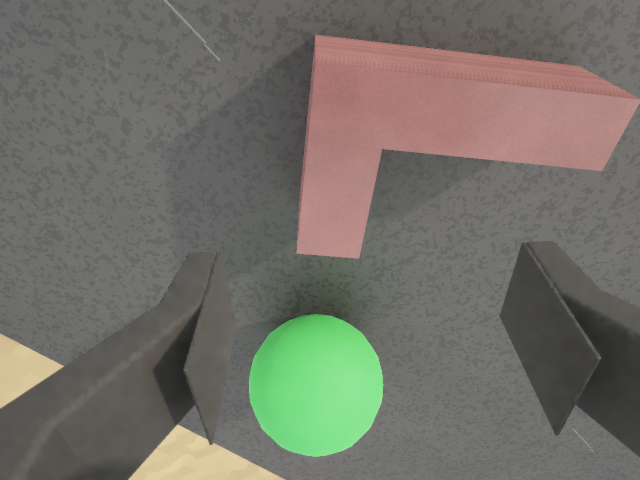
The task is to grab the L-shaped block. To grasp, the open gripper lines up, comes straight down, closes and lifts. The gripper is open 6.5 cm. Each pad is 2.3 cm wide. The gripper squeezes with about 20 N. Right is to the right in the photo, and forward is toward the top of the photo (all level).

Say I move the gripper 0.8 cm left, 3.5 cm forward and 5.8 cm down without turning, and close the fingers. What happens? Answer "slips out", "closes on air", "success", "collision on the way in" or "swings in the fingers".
collision on the way in
